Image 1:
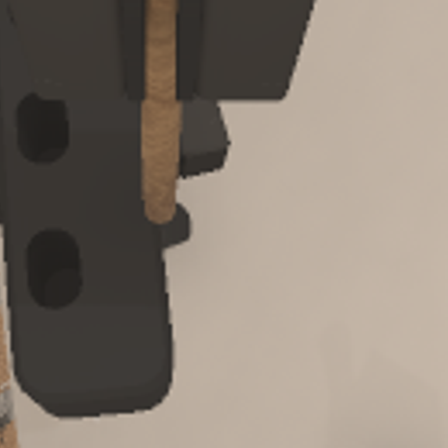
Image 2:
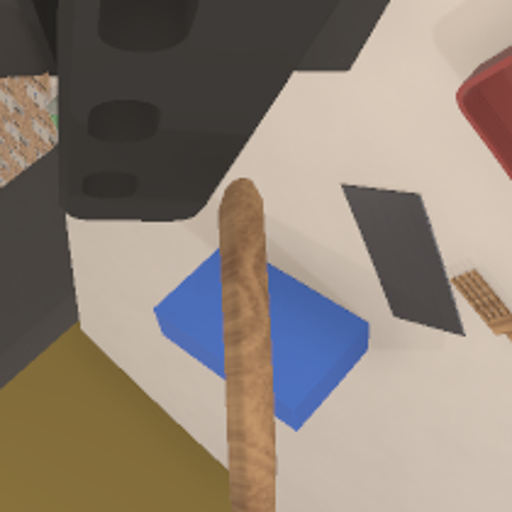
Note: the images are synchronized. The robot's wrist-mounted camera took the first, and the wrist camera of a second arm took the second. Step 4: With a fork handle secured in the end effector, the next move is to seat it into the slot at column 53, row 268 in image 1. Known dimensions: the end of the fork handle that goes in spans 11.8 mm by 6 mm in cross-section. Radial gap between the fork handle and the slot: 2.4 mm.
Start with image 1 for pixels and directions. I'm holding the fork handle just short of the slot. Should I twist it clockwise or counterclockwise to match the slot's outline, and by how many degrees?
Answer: Counterclockwise, 7 degrees.

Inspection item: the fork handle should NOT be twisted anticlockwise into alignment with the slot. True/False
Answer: False

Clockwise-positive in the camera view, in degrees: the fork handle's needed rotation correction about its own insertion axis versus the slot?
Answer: -7°

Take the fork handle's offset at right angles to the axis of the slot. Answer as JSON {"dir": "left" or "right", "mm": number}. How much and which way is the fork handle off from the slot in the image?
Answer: {"dir": "right", "mm": 23.2}

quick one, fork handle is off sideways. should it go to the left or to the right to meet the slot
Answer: to the left

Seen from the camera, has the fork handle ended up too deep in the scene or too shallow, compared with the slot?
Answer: Too deep

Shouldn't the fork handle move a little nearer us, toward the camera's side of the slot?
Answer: Yes

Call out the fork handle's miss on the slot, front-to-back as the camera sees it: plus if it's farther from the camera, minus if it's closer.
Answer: +9.1 mm
